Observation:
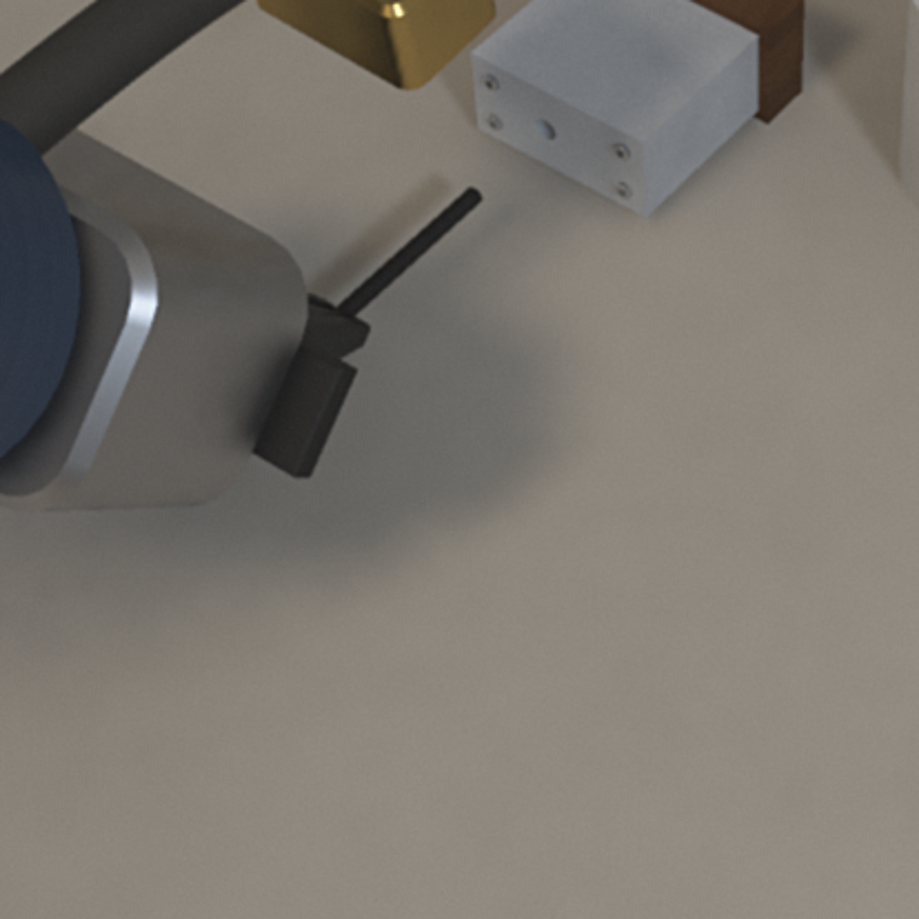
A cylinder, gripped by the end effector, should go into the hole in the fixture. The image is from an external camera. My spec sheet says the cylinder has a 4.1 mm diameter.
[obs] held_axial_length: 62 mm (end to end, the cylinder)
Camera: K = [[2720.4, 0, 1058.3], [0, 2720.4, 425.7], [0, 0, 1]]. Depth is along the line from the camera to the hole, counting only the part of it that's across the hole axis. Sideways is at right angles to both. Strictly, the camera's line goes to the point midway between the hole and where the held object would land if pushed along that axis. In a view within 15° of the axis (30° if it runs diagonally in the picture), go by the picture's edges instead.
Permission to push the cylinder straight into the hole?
Yes. It's lined up and straight, so slide it straight in.
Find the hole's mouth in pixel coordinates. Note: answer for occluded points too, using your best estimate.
(545, 129)
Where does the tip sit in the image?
(475, 194)
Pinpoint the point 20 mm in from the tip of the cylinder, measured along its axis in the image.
(414, 249)
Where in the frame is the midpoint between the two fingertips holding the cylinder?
(341, 322)
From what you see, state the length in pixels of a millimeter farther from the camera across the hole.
2.5
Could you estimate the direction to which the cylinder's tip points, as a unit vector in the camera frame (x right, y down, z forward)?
[0.52, -0.63, 0.58]
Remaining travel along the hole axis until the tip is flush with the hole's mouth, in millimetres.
24.0 mm
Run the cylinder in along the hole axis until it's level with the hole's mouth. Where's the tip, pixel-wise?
(545, 131)
